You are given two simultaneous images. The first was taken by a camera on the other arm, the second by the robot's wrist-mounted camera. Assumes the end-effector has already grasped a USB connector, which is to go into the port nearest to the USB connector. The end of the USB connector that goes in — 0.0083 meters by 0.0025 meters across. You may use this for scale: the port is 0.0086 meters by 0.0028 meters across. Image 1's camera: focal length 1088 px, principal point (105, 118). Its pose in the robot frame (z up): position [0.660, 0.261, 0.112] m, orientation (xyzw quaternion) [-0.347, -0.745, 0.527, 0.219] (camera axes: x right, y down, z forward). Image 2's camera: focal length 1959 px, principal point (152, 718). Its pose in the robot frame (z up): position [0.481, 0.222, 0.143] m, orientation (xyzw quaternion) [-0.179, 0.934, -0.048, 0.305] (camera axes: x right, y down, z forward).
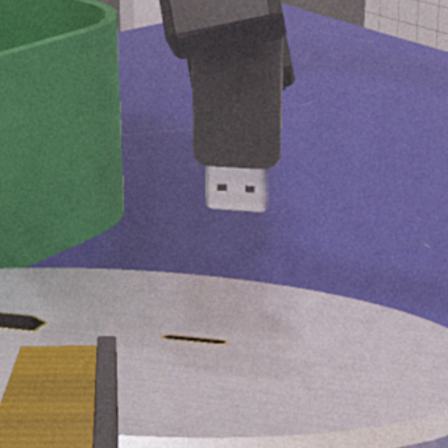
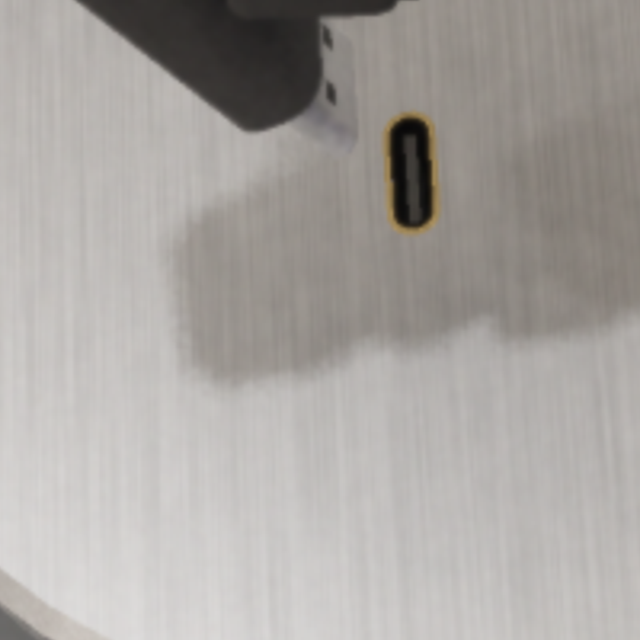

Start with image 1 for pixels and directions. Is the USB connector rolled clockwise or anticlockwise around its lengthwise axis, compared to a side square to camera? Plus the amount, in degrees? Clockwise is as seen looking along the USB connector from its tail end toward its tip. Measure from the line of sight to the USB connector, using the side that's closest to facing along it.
clockwise, 7.1°
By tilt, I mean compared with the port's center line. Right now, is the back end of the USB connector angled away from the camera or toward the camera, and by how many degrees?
Toward the camera, 21.8 degrees
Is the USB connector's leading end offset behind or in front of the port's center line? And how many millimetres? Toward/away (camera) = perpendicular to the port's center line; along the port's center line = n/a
in front, 3.1 mm
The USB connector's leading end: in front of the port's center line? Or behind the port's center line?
in front
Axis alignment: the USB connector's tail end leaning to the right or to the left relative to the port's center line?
left
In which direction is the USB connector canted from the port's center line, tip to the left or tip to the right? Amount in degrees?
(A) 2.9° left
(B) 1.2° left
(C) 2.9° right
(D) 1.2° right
C
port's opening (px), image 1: (194, 339)
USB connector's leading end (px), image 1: (237, 206)
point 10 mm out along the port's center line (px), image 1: (198, 266)
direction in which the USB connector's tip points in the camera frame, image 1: [0.05, 0.92, 0.38]
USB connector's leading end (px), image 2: (339, 97)
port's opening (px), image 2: (411, 173)
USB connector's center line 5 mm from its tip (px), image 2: (295, 59)
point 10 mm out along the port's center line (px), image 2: (393, 94)
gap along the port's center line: 18.8 mm
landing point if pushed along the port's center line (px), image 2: (379, 245)
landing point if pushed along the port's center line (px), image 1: (230, 347)
